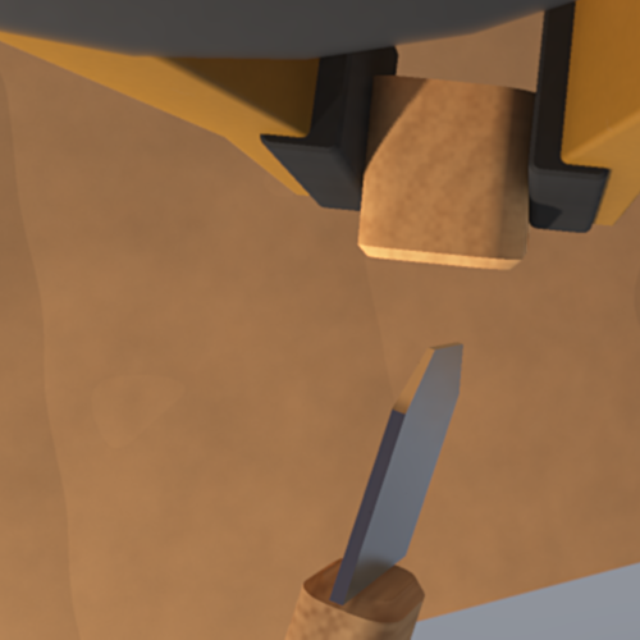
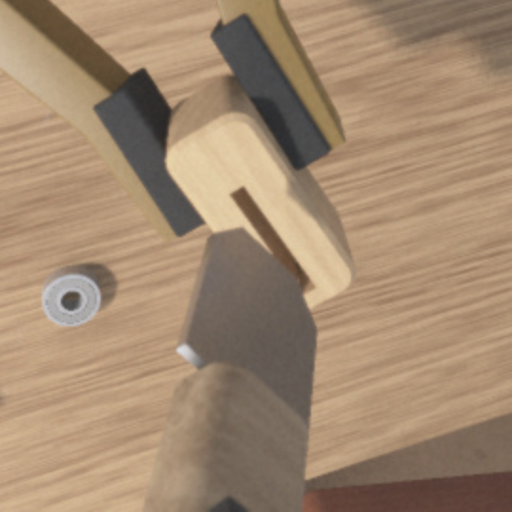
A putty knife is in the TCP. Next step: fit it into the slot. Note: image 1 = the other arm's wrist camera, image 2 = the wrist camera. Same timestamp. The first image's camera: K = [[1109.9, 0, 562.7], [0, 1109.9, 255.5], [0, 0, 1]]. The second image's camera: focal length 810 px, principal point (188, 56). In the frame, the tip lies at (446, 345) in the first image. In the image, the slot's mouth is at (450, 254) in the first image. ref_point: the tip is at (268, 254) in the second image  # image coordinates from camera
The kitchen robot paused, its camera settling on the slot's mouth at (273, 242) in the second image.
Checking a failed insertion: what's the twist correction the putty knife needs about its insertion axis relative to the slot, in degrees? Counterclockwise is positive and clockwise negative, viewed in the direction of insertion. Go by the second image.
-11°
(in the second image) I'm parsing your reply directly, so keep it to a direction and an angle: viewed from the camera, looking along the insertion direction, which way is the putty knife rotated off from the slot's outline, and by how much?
counterclockwise 11°
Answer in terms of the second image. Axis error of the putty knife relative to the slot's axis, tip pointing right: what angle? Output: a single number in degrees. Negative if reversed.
12
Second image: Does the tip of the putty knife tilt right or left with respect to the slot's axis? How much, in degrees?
12° right
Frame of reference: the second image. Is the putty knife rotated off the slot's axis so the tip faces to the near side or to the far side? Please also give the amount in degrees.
5° to the near side
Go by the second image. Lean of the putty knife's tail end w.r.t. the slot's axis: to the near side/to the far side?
Far side
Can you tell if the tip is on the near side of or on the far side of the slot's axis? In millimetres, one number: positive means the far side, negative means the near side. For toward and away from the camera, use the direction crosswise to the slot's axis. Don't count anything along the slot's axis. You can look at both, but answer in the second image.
-5
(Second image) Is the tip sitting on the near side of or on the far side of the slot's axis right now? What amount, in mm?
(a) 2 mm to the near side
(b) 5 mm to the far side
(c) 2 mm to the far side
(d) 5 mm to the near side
d
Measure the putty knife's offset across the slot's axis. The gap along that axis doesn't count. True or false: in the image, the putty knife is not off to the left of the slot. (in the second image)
False
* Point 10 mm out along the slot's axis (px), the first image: (443, 324)
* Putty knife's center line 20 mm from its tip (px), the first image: (401, 483)
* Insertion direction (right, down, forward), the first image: [0.10, -0.99, -0.04]
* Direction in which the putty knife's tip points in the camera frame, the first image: [0.31, -0.95, -0.02]
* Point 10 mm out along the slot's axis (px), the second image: (278, 271)
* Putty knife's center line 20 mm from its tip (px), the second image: (254, 335)
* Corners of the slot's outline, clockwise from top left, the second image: (228, 194), (243, 185), (316, 287), (302, 295)
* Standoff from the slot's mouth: 12 mm
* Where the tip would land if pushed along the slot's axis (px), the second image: (263, 219)
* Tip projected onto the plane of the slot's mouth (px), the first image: (455, 256)
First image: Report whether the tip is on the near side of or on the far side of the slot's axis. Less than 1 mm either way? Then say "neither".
Near side
